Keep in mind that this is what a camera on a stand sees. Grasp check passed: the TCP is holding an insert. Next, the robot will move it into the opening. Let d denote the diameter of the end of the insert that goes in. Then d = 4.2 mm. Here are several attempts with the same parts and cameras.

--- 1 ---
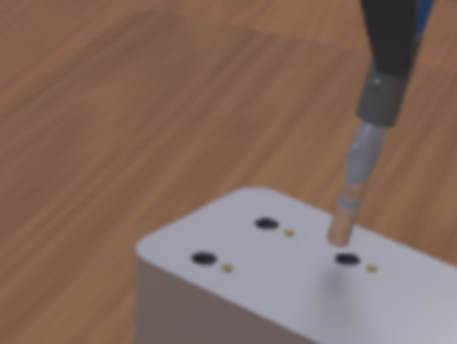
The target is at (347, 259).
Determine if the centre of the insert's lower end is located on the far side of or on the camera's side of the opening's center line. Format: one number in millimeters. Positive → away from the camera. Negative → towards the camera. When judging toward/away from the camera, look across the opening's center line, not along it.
0.1

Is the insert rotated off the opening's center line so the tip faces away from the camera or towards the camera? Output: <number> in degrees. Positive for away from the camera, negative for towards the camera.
1

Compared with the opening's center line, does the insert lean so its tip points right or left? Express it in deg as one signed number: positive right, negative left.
-9
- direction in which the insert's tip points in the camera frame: [-0.25, 0.85, 0.47]
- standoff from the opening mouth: 3.3 mm

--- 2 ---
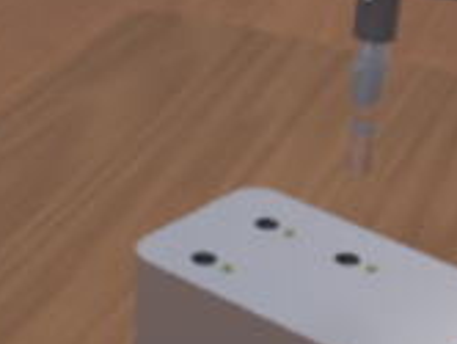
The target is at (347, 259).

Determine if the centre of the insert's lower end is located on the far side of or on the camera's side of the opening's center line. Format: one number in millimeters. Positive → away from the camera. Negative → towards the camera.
0.0

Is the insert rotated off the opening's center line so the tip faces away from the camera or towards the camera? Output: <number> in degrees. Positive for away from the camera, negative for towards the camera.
0

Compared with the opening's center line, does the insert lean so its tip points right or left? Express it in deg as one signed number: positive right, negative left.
0
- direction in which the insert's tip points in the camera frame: [-0.09, 0.88, 0.46]
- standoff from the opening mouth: 17.5 mm

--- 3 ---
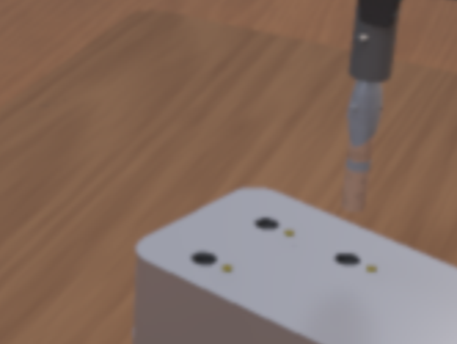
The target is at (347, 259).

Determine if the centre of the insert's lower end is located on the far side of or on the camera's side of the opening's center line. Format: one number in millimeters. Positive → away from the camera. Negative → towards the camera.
0.0

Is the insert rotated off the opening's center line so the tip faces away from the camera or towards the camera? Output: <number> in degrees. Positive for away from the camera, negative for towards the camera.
0

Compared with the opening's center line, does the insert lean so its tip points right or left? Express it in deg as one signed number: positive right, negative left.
0
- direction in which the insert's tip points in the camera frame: [-0.10, 0.88, 0.46]
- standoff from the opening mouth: 10.6 mm

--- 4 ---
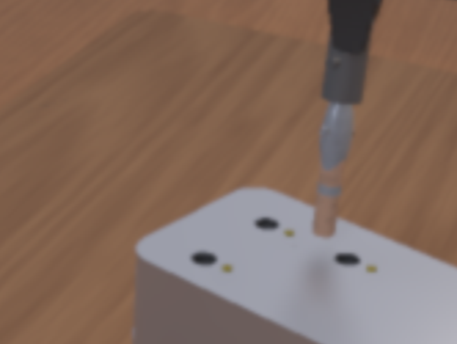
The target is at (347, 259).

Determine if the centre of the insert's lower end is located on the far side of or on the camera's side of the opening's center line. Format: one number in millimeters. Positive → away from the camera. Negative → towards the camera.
2.7

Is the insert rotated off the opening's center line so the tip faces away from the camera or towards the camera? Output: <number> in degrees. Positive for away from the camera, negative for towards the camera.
-7

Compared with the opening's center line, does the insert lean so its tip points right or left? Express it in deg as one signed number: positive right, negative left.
-1
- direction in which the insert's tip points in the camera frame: [-0.12, 0.93, 0.35]
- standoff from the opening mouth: 3.2 mm

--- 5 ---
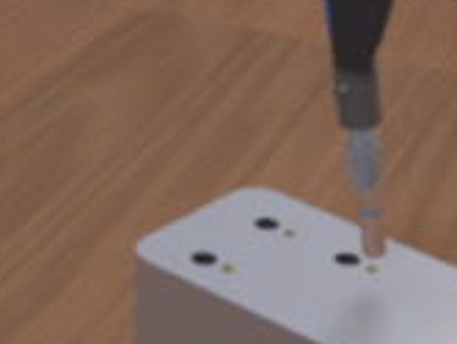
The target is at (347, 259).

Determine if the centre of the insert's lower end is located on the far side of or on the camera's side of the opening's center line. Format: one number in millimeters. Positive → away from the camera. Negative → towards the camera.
-6.1

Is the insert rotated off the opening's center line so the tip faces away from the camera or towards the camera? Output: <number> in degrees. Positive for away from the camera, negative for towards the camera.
2

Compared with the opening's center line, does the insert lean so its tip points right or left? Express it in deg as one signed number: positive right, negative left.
12
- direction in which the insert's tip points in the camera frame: [0.11, 0.88, 0.47]
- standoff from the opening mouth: 5.4 mm

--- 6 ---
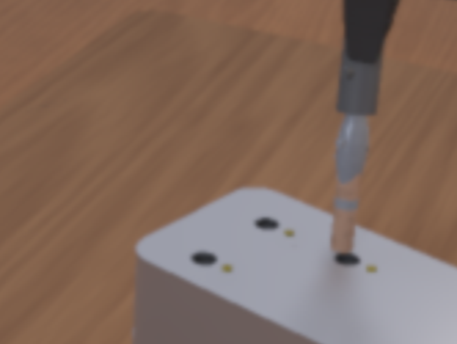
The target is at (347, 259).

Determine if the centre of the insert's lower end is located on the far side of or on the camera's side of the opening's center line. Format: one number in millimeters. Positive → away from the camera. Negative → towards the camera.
2.2

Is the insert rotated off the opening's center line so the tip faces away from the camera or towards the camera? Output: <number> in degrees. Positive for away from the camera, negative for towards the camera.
-13
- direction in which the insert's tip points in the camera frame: [-0.10, 0.96, 0.25]
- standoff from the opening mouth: 0.6 mm

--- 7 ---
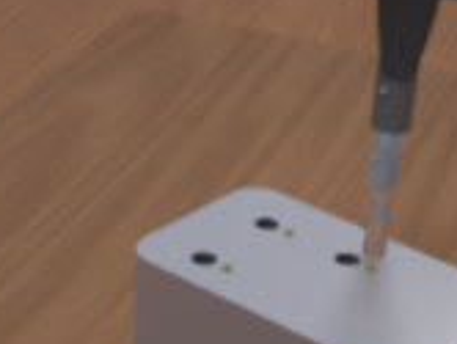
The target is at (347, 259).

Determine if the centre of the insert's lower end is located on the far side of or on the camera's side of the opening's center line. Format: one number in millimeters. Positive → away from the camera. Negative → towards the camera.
3.2

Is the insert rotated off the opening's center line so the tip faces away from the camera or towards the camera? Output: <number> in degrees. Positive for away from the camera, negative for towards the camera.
-1

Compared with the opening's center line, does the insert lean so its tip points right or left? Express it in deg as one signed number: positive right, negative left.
0
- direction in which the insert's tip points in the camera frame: [-0.10, 0.89, 0.45]
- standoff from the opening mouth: 0.2 mm

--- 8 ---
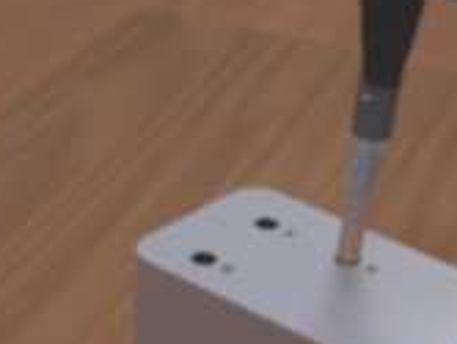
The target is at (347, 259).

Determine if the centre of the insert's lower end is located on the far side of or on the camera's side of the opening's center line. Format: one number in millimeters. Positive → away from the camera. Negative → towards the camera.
0.2

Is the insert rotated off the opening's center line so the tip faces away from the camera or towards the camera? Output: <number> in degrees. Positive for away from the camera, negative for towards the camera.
1

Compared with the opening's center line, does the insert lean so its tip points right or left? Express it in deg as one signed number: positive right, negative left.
-3
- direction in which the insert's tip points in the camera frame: [-0.15, 0.87, 0.48]
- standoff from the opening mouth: 0.3 mm
